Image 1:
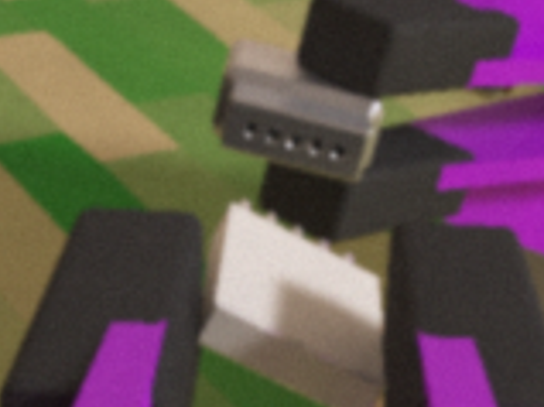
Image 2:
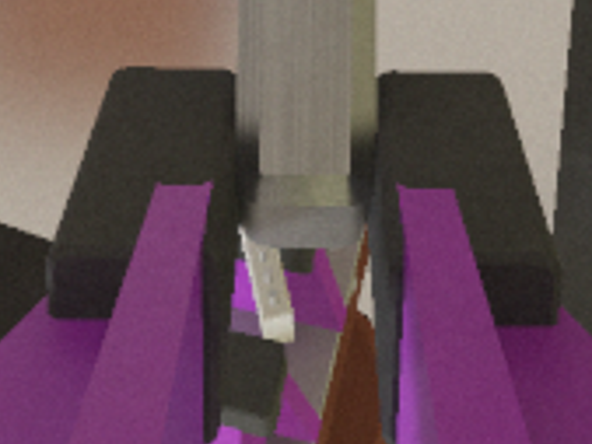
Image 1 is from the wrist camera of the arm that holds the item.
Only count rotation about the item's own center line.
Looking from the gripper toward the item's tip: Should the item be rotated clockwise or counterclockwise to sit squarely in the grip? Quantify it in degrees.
counterclockwise, 26°
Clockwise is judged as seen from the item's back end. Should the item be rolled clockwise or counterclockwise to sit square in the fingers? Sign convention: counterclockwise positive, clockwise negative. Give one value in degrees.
26
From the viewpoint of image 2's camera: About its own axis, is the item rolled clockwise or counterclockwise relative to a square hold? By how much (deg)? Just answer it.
counterclockwise, 26°
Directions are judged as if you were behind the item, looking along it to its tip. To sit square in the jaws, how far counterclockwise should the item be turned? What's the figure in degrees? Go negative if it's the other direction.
26
